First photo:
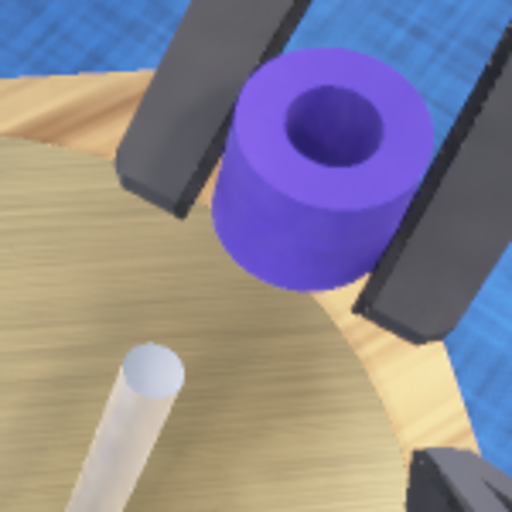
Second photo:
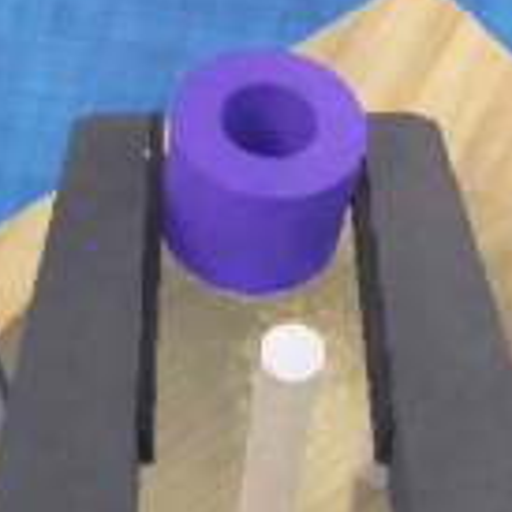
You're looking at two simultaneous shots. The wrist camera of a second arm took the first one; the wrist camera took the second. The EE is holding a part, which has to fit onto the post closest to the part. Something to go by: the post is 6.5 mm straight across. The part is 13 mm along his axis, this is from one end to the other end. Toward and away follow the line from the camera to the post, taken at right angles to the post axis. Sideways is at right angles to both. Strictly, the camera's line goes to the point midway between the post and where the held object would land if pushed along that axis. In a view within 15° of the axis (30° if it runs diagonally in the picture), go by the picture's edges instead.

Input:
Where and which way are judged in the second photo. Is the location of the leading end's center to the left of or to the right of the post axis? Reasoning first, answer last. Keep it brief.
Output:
Leading end at (249, 220), post at (292, 352)
Gap along the axis ≈ 29.8 mm
Pushed straight on, it lands at (232, 380)
Its miss has a component of 56.3 px to the left
Scale that way ≈ 9.94 px/mm
Offset = 56.3 / 9.94 = 5.7 mm
Final answer: left
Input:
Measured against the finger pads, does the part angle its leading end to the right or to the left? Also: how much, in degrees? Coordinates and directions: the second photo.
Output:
6 degrees left
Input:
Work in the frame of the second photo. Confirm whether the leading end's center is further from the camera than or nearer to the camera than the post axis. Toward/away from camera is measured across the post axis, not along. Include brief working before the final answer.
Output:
The second photo: leading end at (249, 220), post at (292, 352)
The first photo: leading end at (301, 214), post at (153, 371)
Let g be the gap along the axis, d the offset away from the second photo's camera, and s the offset to the right in the second photo
s ≈ -5.7 mm
In the second photo it looks 10.4 mm out along the axis: 0.48 g + 0.88 d + 0.03 s = 10.4
In the first photo it looks 17.6 mm out along the axis: 0.52 g - 0.83 d + 0.21 s = 17.6
Solving: g = 29.6 mm, d = -4.1 mm
Final answer: nearer
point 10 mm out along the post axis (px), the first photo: (173, 322)
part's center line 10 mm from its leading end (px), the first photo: (325, 150)
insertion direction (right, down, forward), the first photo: [-0.08, 0.49, 0.87]
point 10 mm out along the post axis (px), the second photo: (300, 303)
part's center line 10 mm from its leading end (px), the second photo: (263, 147)
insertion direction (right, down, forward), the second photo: [-0.04, 0.55, 0.83]
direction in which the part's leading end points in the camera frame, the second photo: [-0.10, 0.61, 0.78]
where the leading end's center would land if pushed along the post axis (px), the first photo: (219, 375)
